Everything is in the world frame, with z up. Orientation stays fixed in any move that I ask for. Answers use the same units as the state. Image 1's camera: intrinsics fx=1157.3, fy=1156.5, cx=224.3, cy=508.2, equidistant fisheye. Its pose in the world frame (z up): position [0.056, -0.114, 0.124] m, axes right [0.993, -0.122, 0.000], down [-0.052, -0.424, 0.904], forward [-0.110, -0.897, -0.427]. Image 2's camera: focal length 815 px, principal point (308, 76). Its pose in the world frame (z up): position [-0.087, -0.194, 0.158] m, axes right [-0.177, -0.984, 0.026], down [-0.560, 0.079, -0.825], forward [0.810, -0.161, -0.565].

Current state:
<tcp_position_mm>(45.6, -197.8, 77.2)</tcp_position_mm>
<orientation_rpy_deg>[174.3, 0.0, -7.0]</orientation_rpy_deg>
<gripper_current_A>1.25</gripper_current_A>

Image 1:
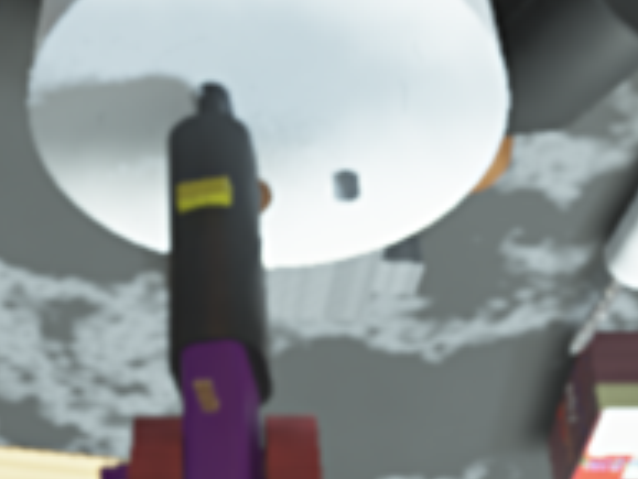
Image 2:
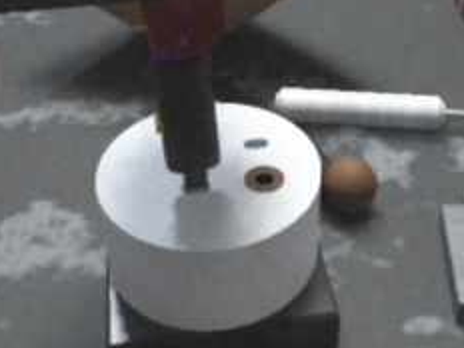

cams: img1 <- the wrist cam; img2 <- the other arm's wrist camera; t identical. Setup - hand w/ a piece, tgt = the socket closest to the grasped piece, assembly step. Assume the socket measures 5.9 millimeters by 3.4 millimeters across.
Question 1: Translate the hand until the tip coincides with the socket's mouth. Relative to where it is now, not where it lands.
(0.1, 0.2, -0.6)
